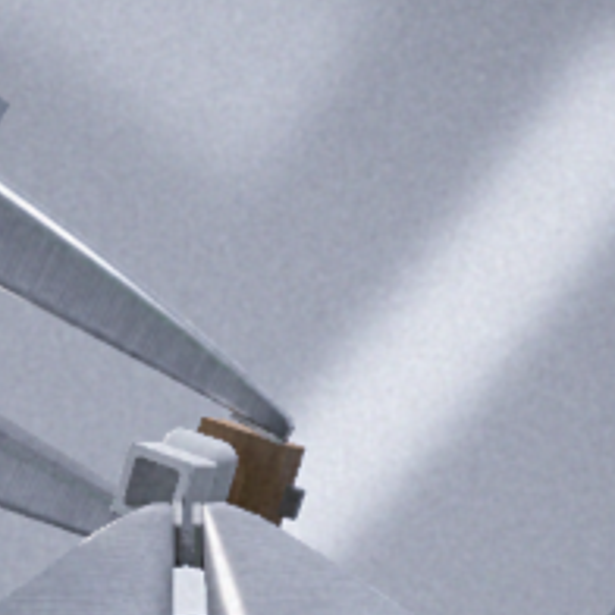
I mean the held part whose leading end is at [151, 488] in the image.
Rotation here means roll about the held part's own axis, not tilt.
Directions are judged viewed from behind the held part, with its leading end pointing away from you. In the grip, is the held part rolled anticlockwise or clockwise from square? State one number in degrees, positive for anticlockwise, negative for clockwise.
-10

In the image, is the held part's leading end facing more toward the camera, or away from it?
toward

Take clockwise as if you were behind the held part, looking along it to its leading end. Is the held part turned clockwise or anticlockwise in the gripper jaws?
clockwise
